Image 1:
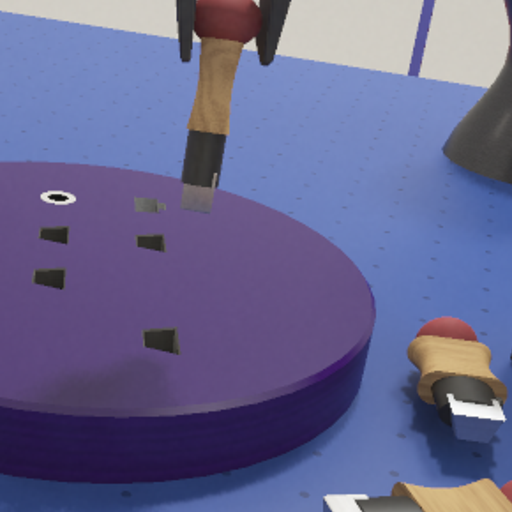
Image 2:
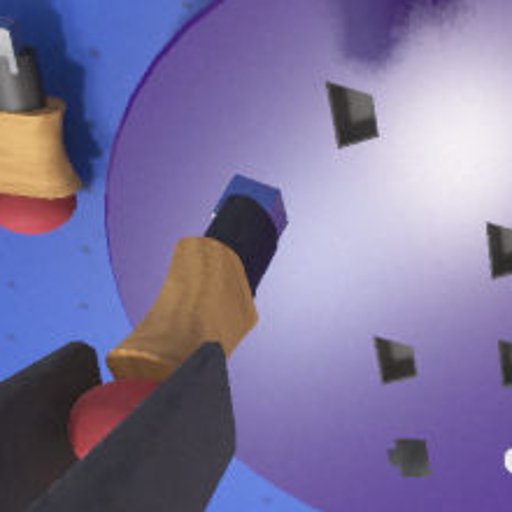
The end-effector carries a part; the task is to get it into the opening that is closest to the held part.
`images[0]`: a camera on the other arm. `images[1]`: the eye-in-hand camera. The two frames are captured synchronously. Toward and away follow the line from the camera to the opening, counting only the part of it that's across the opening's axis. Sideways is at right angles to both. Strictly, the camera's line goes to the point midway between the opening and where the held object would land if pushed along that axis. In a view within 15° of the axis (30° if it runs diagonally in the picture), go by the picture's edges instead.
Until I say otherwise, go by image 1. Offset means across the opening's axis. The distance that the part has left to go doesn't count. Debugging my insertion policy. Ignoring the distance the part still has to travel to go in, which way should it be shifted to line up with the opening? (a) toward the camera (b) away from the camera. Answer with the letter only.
a
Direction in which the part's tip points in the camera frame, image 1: [-0.14, 0.97, 0.18]
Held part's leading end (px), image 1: (195, 209)
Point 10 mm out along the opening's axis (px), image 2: (335, 139)
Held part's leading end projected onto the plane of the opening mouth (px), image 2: (333, 117)
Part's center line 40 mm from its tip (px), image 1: (226, 16)
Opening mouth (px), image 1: (160, 339)
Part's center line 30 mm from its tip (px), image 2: (173, 366)
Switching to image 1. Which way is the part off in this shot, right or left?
It's off to the right.
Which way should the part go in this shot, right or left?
It should go left.
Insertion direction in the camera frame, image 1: [-0.08, 0.90, 0.43]
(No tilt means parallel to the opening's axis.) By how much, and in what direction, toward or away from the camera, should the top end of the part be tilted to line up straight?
15.3° toward the camera
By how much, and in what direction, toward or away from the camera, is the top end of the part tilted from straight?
15.3° away from the camera
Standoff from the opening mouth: 31.1 mm
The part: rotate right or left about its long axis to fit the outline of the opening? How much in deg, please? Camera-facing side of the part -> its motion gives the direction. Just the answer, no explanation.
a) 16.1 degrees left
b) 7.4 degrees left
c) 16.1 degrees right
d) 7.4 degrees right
d
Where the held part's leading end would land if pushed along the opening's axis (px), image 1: (177, 340)
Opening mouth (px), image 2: (353, 115)
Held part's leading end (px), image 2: (264, 202)
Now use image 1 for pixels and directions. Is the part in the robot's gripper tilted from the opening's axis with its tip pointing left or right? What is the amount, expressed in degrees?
Left, 1.5 degrees
